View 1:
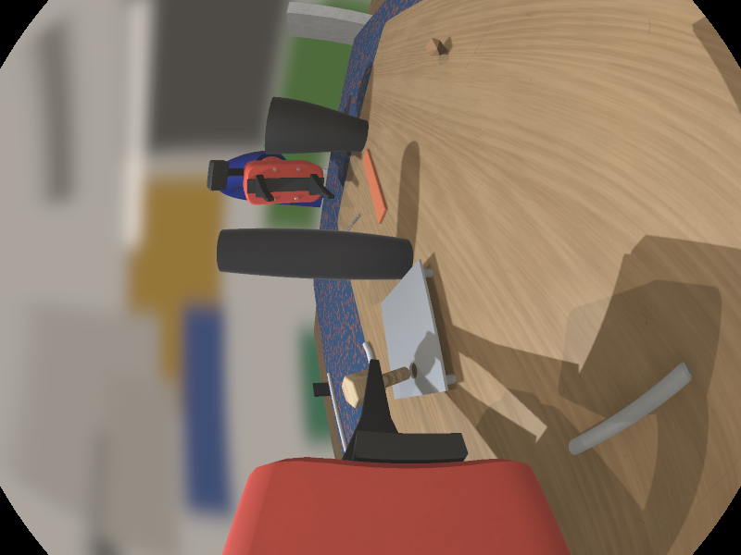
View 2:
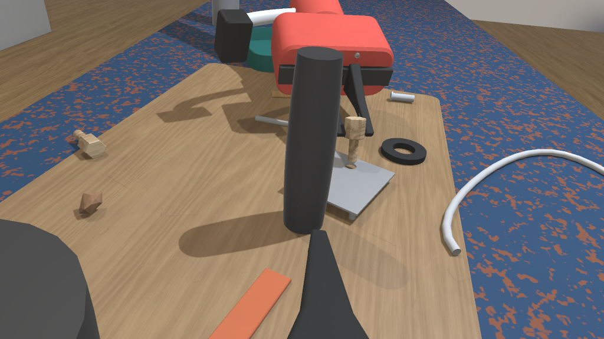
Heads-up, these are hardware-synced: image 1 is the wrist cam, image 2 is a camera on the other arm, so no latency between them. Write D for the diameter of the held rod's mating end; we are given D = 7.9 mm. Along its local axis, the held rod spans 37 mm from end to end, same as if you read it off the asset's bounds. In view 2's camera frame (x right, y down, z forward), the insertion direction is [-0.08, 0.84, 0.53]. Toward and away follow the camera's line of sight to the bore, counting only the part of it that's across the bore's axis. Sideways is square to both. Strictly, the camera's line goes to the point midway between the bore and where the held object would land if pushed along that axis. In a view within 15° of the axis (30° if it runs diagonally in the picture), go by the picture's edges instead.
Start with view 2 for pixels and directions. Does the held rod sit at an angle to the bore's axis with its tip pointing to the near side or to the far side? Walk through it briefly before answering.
Tip at (352, 160)
30 mm back along its center line: (355, 126)
If it were straight, that would be at (357, 129)
The difference has a component of 4.1 px to the far side
At about 0.52 px/mm, that's 4.1 / 0.52 = 7.9 mm
Its rear end leans asin(7.9 / 30) = 15° that way, so its tip points to the near side
Answer: Near side
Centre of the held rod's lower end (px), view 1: (405, 373)
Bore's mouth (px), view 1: (413, 370)
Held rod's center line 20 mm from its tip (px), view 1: (377, 383)
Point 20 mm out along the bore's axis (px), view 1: (381, 374)
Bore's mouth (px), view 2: (350, 166)
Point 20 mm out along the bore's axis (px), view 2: (354, 145)
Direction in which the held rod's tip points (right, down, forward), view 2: [-0.04, 0.96, 0.28]
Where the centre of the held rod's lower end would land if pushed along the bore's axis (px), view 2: (351, 165)
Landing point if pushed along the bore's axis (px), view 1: (413, 372)
